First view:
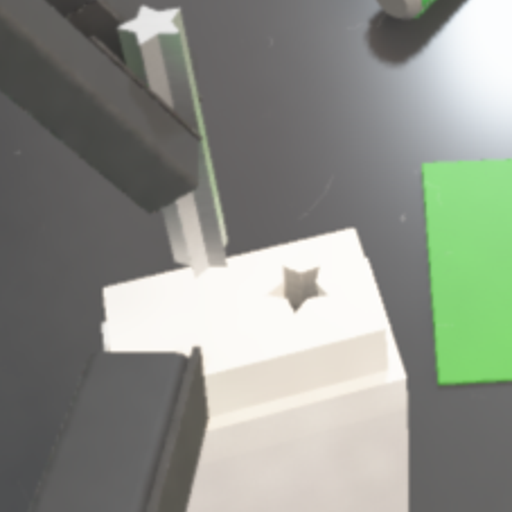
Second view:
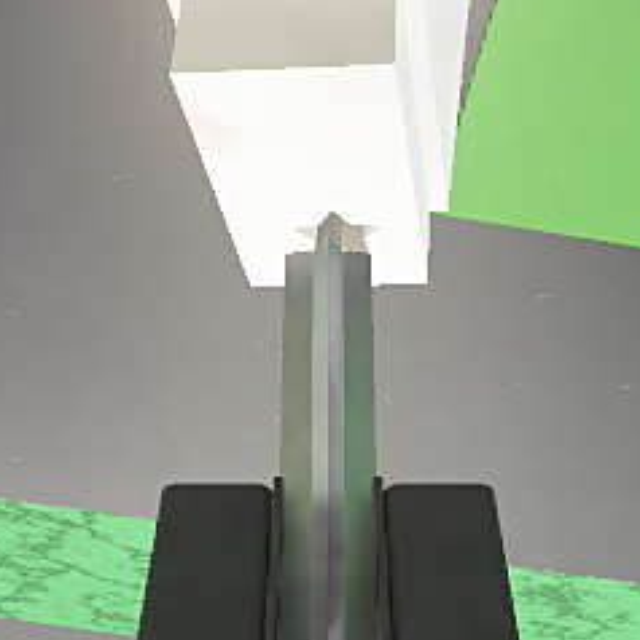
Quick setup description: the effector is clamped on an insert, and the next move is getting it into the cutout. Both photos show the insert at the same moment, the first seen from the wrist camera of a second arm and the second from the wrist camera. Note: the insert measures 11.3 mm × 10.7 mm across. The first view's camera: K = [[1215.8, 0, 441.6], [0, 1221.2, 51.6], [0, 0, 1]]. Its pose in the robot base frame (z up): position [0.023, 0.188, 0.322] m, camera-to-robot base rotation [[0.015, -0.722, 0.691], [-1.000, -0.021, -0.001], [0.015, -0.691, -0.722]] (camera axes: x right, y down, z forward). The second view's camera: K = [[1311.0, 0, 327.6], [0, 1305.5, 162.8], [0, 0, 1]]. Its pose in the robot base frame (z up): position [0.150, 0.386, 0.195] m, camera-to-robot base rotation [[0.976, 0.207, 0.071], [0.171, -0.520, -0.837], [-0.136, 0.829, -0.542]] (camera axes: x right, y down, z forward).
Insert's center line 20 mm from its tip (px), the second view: (328, 401)
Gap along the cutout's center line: 14.6 mm
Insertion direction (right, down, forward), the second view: [0.05, -0.83, 0.56]
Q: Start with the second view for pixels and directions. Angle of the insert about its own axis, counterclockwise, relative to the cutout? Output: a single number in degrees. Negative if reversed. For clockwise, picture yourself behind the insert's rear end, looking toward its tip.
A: -7.8
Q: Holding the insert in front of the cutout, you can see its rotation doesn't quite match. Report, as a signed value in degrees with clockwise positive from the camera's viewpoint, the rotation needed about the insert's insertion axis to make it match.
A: -7.8 degrees
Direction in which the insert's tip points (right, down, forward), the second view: [0.00, -0.82, 0.57]
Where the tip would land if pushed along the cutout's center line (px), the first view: (213, 301)
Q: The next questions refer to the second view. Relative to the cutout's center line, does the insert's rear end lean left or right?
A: Right
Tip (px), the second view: (328, 260)
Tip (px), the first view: (204, 257)
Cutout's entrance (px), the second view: (337, 235)
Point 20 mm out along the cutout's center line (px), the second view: (331, 357)
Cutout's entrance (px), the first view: (298, 286)
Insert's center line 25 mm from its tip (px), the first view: (184, 169)
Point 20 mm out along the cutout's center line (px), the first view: (289, 225)
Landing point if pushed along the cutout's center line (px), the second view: (333, 167)
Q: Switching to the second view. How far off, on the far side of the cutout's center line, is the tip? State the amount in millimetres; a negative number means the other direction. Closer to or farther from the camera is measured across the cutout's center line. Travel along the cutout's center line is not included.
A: -18.1
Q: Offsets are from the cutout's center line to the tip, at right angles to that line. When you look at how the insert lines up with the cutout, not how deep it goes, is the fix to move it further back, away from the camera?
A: Yes
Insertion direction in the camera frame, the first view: [0.01, 0.75, 0.66]
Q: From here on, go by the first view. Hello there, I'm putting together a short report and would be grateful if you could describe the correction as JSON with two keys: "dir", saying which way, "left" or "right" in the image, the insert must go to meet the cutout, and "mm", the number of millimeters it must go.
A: {"dir": "right", "mm": 18.1}
